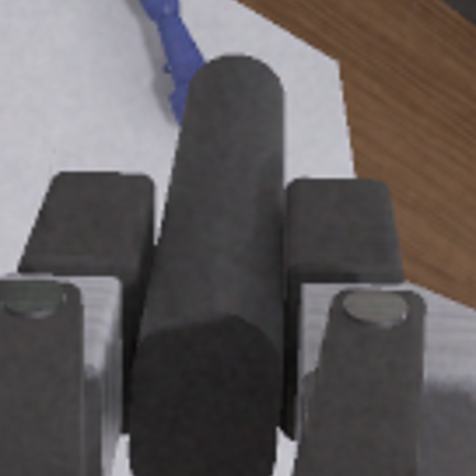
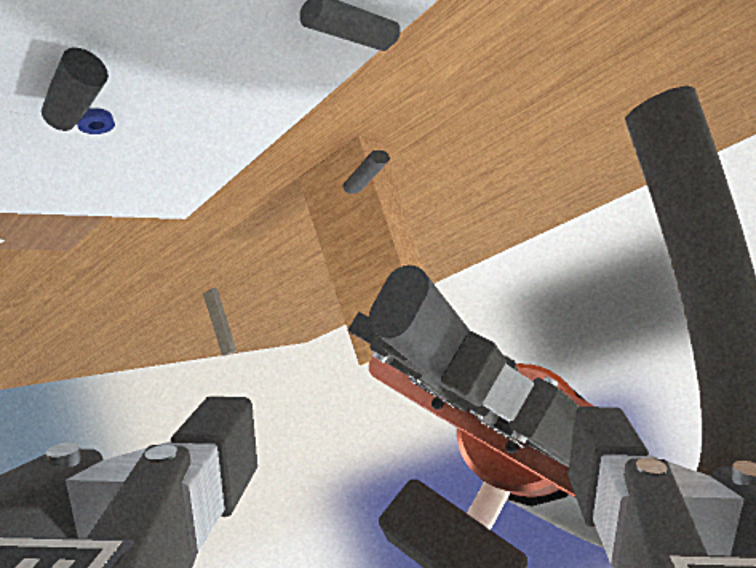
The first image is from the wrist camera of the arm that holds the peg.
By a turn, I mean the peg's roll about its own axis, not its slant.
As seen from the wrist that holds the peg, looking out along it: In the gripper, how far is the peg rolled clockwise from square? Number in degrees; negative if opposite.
3
